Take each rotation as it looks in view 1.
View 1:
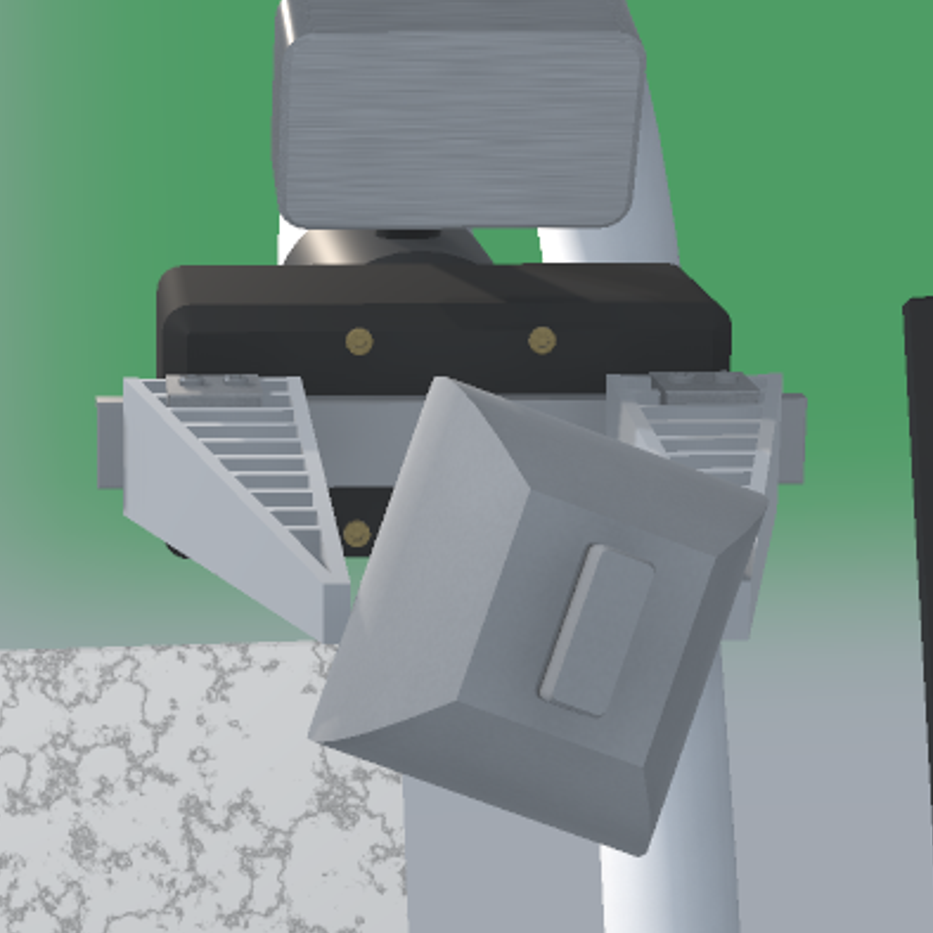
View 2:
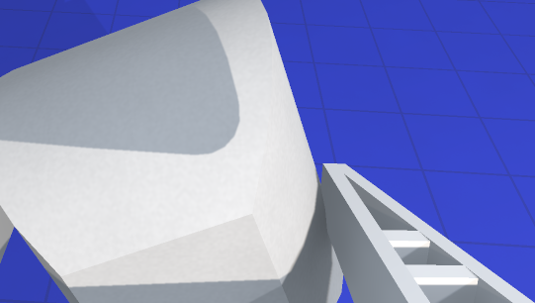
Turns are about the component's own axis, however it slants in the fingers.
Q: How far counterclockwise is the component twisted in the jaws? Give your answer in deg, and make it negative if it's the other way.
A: -20
